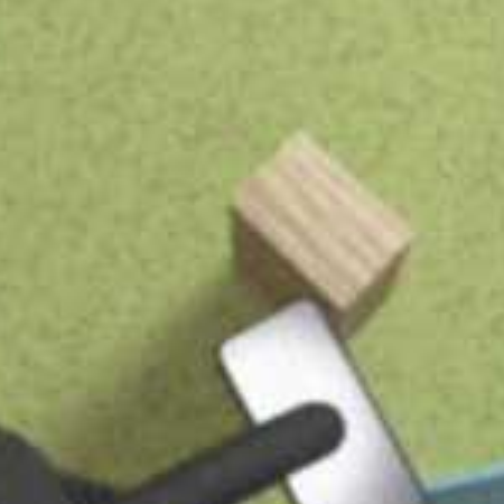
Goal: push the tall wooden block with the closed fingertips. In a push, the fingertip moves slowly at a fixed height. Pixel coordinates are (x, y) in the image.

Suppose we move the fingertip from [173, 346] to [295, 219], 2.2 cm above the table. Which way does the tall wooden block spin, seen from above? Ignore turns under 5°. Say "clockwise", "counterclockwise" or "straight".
clockwise
